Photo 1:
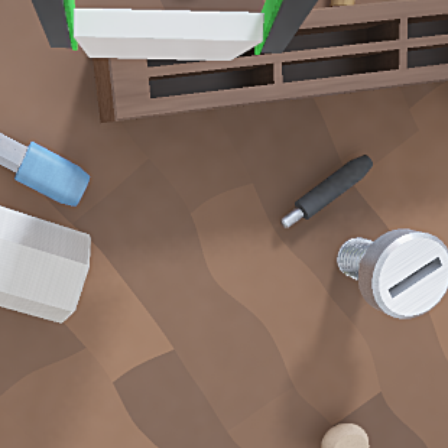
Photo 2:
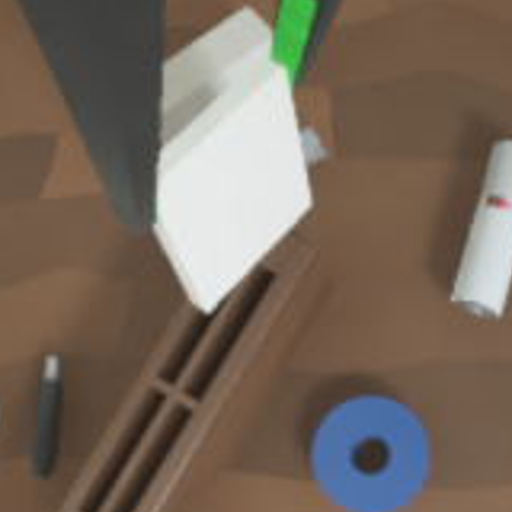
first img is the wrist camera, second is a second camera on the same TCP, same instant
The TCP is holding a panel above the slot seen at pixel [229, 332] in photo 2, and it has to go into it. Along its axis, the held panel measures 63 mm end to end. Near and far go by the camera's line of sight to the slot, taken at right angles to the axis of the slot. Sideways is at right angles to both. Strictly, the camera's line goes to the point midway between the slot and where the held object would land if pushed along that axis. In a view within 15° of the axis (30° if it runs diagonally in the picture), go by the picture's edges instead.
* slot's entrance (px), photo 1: [210, 49]
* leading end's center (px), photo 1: [159, 48]
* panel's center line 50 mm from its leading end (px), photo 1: [166, 31]
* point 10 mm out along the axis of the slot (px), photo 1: [218, 46]
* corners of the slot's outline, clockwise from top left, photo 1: [145, 45], [272, 32], [273, 53], [147, 67]
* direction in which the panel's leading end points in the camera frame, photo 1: [0.01, -0.33, 0.94]
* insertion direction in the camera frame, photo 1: [-0.19, -0.30, 0.93]
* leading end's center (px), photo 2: [253, 251]
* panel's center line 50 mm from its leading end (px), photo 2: [220, 152]
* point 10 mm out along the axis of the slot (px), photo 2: [220, 324]
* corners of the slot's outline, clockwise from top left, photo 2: [258, 264], [277, 273], [199, 402], [181, 391]
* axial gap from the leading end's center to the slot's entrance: 18.4 mm
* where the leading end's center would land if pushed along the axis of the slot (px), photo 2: [267, 271]
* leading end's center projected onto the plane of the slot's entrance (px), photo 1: [148, 54]
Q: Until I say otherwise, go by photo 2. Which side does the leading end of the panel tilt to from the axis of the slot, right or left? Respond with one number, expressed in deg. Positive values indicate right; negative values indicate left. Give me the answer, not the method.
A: -6
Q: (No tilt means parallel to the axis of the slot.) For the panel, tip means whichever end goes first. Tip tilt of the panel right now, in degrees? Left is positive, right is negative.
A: +6°
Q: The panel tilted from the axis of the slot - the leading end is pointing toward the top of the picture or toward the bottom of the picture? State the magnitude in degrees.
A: down, 10 degrees
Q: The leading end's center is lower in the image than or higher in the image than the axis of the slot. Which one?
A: higher
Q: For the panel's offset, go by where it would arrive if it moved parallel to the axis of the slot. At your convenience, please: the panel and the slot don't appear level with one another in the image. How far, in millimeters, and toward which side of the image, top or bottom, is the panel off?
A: Toward the top, 20.0 mm
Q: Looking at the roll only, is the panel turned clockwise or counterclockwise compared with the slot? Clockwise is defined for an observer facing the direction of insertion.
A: clockwise
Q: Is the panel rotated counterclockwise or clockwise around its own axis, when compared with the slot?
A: clockwise
